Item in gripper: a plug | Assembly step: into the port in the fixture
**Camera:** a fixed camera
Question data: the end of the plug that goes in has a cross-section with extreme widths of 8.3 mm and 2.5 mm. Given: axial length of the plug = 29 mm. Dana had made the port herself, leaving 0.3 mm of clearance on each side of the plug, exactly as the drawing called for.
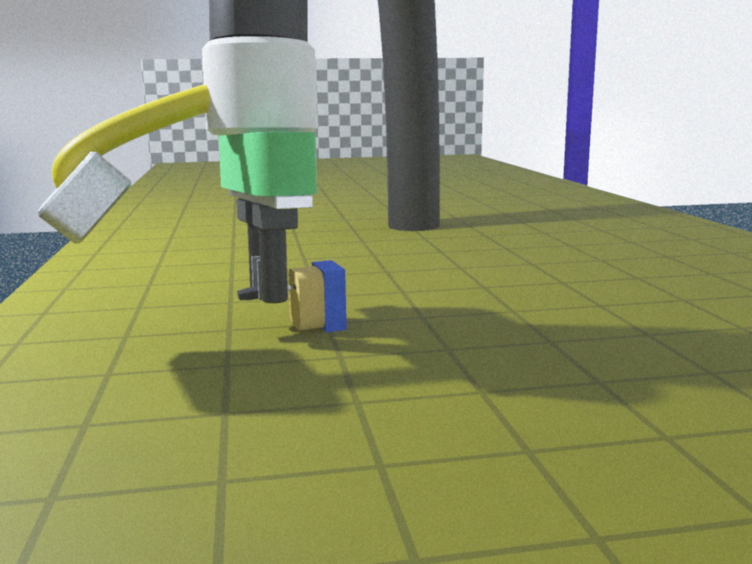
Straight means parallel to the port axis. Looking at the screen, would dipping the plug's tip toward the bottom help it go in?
Yes
